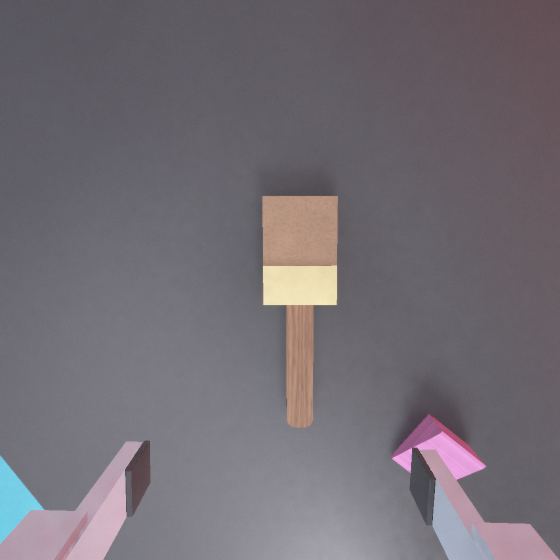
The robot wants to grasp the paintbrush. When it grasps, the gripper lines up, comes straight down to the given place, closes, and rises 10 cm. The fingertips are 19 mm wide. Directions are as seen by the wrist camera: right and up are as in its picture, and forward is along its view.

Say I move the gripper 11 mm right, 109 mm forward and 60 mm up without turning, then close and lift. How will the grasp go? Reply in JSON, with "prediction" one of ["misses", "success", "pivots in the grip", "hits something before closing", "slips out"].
{"prediction": "success"}
